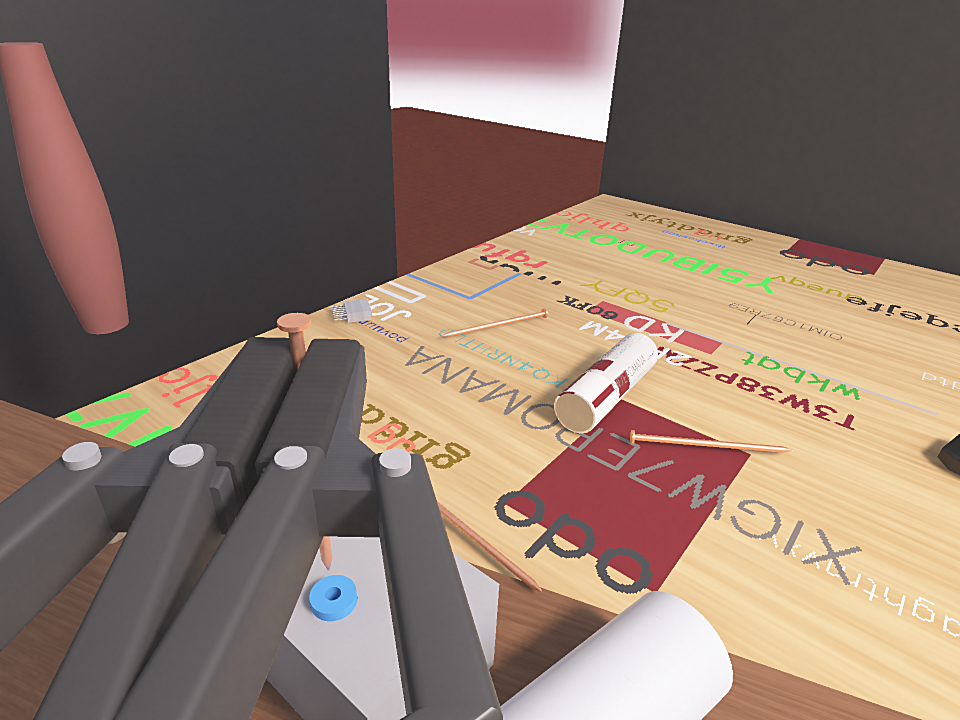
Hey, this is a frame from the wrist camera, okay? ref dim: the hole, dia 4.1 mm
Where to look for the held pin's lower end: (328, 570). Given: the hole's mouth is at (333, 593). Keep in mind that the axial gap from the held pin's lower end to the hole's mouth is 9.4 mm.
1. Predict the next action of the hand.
It's lined up and straight, so guide it straight in.
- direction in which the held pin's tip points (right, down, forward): [-0.03, 0.86, 0.51]
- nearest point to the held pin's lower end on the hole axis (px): (329, 568)
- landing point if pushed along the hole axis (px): (332, 595)
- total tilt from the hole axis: 0°
